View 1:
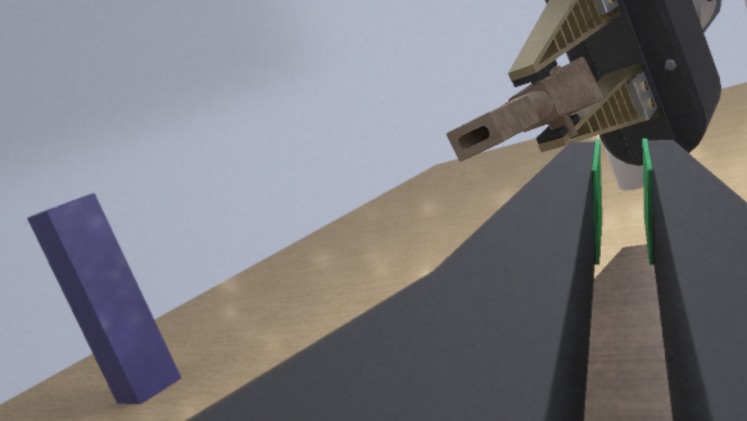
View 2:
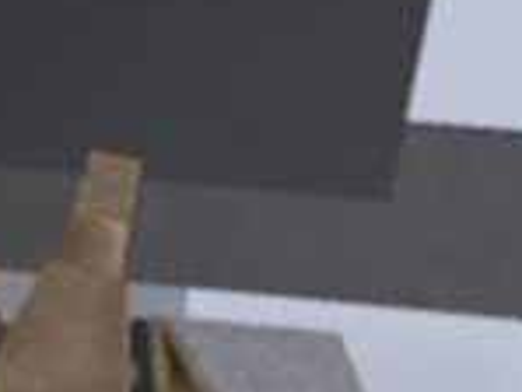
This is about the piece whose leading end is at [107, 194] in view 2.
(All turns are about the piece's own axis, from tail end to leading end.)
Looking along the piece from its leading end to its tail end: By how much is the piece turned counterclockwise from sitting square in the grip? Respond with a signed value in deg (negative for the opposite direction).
7

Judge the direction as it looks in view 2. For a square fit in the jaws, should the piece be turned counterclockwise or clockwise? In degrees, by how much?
Counterclockwise, 7°

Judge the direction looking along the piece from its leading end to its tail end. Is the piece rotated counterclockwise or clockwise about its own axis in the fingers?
Counterclockwise

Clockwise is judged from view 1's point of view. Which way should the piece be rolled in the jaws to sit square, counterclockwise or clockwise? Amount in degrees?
Clockwise, 7°
